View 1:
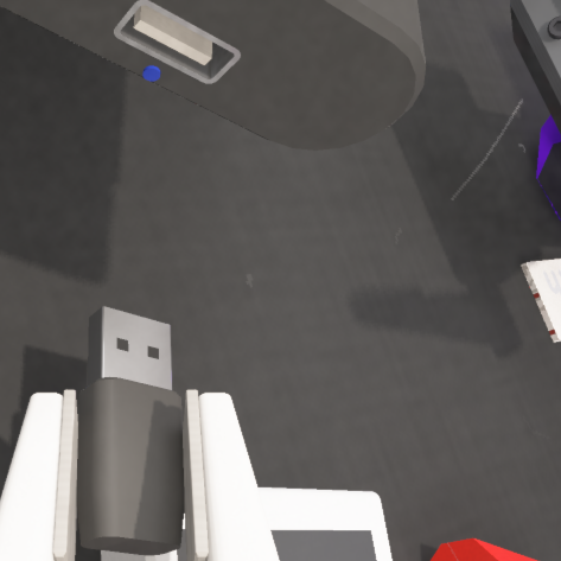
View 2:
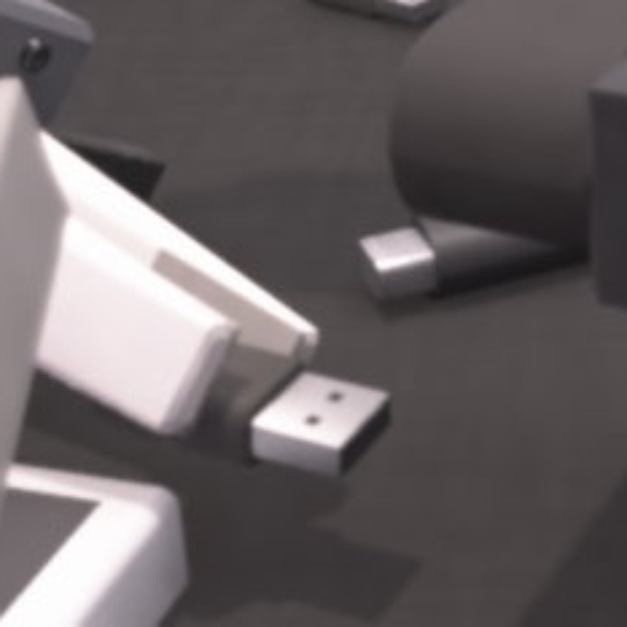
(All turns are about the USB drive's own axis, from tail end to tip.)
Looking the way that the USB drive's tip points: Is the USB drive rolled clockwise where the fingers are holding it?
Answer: Yes
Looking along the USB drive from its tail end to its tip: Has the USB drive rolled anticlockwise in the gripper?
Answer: No
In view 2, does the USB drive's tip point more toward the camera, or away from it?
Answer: Toward
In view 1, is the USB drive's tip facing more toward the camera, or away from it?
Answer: Away
